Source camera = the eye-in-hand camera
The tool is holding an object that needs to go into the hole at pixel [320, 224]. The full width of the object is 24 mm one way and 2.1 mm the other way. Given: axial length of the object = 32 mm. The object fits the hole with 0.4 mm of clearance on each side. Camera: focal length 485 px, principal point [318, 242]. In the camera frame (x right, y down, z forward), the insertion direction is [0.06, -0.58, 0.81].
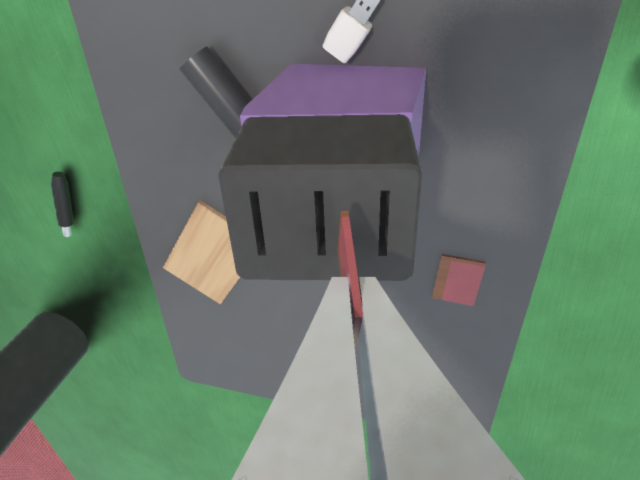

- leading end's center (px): [342, 231]
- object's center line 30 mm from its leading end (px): [355, 325]
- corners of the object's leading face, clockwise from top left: [340, 210], [348, 210], [343, 249], [337, 250]
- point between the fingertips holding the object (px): [352, 296]
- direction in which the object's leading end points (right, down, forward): [-0.09, -0.87, 0.48]
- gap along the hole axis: 7 mm
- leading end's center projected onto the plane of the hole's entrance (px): [342, 218]
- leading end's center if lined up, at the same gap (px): [318, 237]
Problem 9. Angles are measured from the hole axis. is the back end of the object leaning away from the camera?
yes
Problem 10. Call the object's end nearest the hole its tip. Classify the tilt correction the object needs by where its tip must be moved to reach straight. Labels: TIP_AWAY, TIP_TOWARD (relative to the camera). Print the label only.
TIP_AWAY
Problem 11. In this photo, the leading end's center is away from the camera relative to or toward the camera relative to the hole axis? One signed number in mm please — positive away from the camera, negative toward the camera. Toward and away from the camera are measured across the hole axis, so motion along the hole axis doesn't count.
-3
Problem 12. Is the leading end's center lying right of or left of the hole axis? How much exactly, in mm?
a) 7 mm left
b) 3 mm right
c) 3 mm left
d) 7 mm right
d
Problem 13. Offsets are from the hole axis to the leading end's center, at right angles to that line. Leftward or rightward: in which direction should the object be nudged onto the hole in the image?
Leftward
